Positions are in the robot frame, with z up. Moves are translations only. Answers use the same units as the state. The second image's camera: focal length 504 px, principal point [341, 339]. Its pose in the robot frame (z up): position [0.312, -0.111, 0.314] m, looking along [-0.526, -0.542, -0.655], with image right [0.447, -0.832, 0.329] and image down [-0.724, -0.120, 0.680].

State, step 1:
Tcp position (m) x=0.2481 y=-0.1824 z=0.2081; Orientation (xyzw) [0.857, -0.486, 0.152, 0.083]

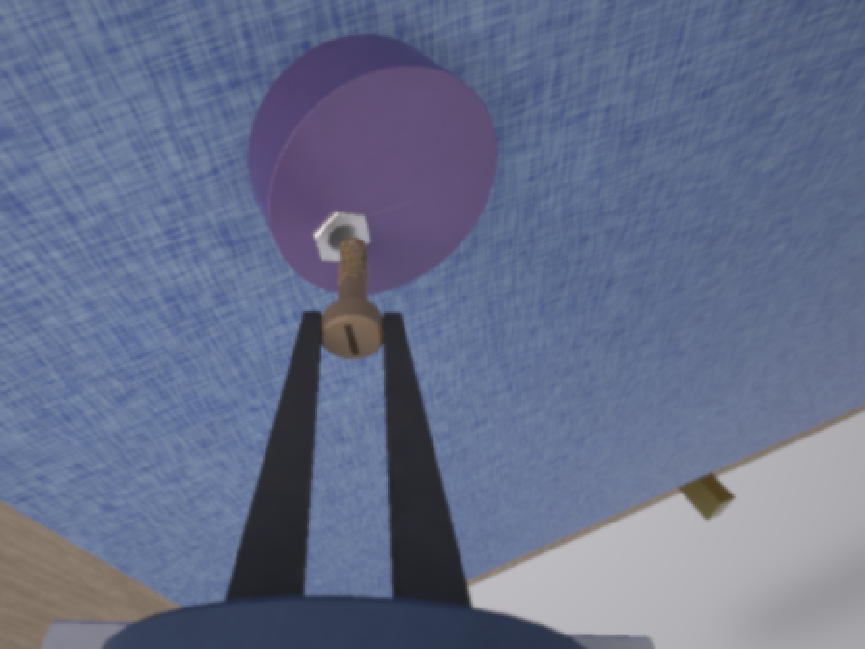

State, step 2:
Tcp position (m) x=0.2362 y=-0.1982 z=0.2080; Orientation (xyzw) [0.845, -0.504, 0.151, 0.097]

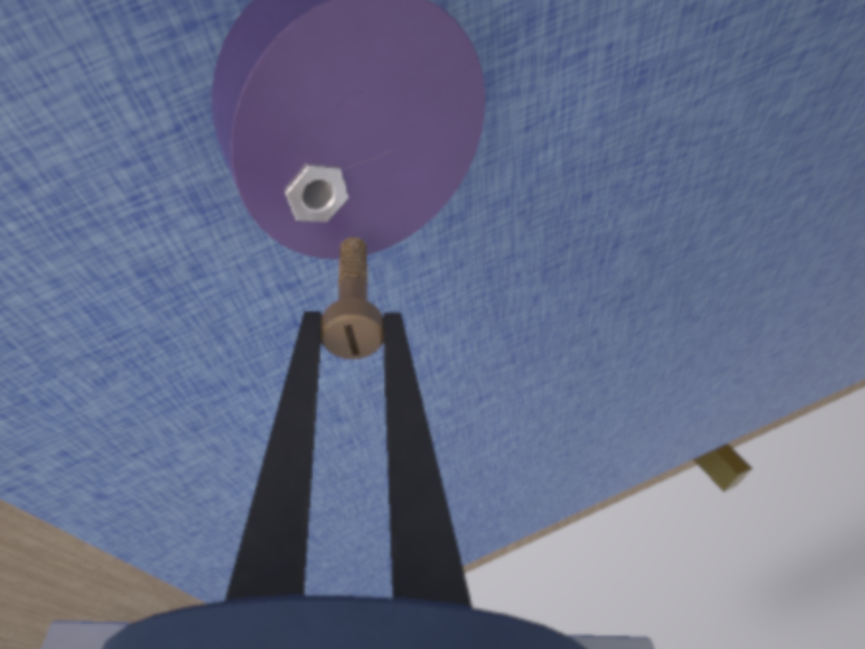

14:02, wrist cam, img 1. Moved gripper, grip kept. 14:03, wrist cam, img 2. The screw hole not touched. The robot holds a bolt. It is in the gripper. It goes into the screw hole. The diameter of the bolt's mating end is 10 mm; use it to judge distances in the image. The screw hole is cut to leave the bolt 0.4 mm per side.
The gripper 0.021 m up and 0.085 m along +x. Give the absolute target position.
x=0.3212 y=-0.1982 z=0.2290
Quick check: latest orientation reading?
[0.845, -0.504, 0.151, 0.097]
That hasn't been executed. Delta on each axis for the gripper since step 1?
x=-0.0119 y=-0.0158 z=-0.0001
